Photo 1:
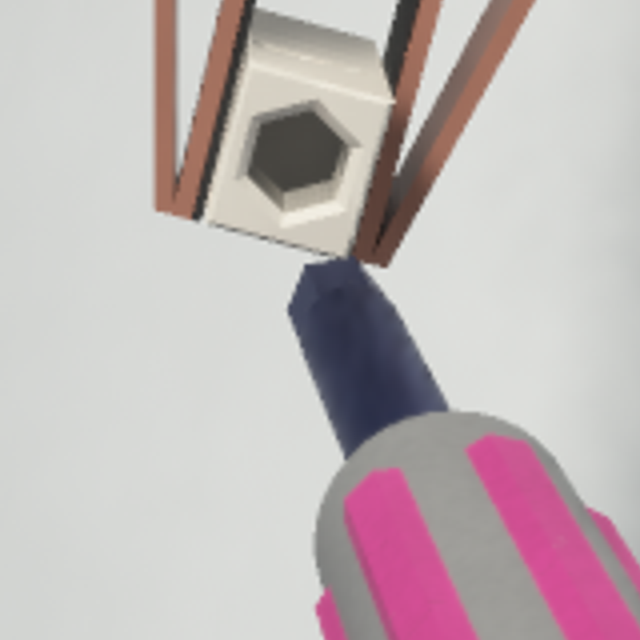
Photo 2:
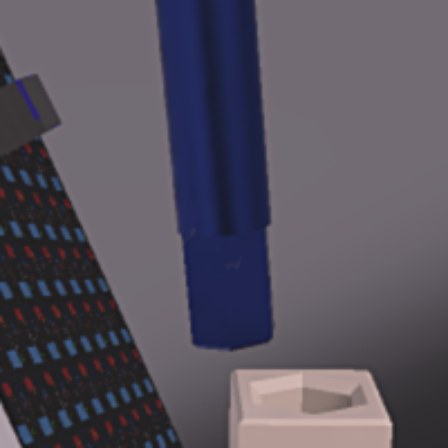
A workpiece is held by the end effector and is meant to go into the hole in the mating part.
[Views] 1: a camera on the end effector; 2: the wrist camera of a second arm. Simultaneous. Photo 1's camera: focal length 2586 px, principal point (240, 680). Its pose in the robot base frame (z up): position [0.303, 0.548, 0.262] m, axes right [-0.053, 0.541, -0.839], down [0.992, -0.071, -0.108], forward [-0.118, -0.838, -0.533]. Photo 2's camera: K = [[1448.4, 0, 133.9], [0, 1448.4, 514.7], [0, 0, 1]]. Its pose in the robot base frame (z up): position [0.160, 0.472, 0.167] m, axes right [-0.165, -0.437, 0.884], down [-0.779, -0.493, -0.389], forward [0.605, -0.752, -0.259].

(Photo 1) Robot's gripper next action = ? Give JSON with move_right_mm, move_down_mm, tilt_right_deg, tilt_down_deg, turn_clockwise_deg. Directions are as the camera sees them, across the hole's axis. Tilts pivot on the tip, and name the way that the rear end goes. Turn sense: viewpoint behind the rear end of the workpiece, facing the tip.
{"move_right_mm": -3.0, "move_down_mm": -10.7, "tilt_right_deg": -6, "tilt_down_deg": -3, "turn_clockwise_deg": -6}

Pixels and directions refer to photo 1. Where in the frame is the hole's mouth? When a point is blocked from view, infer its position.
(298, 164)

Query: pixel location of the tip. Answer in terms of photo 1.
(334, 300)

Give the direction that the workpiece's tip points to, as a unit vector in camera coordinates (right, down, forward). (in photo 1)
[-0.10, -0.41, 0.91]

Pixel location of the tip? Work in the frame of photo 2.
(234, 340)

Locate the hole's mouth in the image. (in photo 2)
(307, 393)

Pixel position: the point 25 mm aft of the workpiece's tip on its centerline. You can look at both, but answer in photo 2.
(208, 43)

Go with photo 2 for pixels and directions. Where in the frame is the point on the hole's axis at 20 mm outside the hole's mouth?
(320, 144)

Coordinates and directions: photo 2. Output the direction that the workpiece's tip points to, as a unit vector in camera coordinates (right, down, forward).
[0.11, 0.92, 0.38]

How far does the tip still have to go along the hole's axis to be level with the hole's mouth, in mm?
1.7 mm

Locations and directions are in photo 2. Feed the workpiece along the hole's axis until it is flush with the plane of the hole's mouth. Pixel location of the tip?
(233, 358)

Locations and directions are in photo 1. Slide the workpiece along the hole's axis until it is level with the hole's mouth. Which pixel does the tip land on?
(334, 295)
